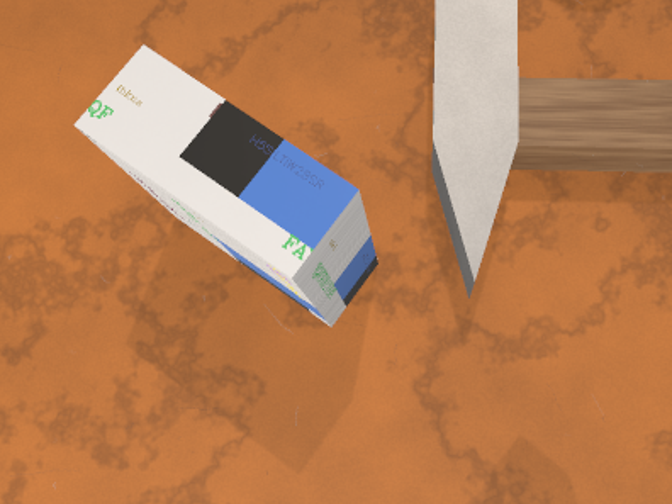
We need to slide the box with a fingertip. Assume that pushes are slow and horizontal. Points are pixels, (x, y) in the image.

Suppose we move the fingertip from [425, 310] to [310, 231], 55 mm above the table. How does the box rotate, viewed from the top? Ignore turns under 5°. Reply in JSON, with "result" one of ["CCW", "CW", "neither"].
{"result": "neither"}
